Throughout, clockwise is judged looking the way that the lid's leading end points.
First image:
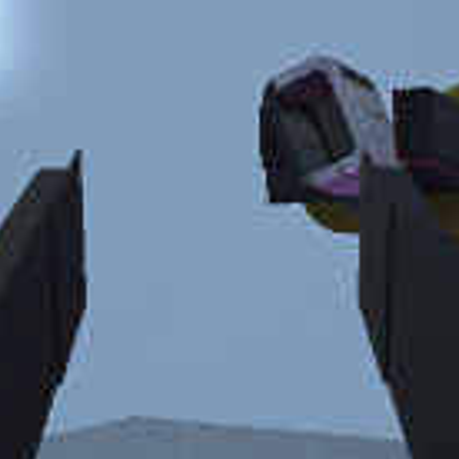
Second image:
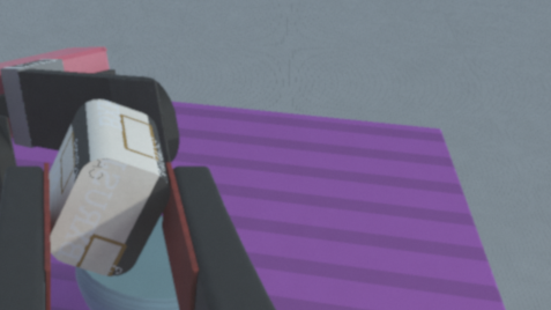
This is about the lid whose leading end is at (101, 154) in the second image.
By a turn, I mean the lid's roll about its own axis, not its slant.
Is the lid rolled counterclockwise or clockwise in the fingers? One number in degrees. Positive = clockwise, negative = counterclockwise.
21

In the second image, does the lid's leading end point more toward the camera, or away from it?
Away

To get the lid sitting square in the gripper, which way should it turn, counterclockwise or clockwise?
Counterclockwise
